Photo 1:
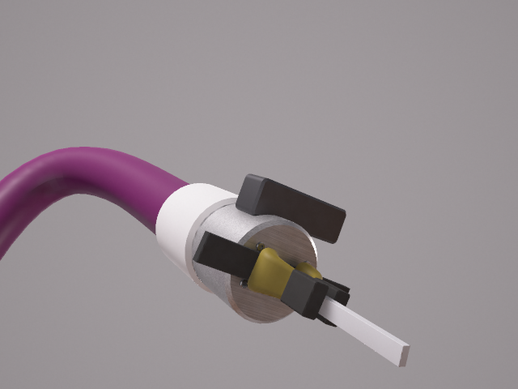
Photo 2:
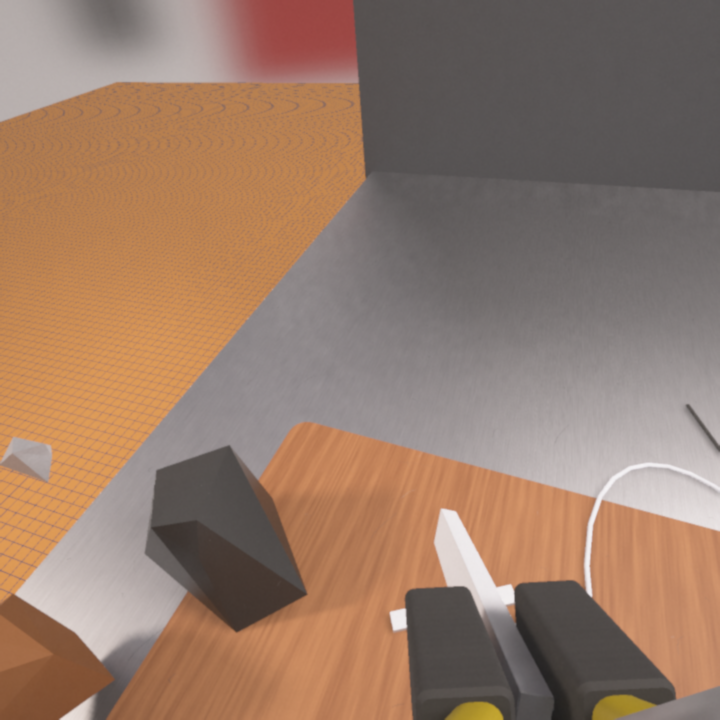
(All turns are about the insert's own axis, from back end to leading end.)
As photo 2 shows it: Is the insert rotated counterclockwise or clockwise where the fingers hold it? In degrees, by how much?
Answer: clockwise, 14.9 deg

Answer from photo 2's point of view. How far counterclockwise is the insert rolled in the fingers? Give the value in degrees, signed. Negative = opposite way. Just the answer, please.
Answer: -14.9

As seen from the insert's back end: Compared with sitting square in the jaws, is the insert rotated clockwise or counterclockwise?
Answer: clockwise
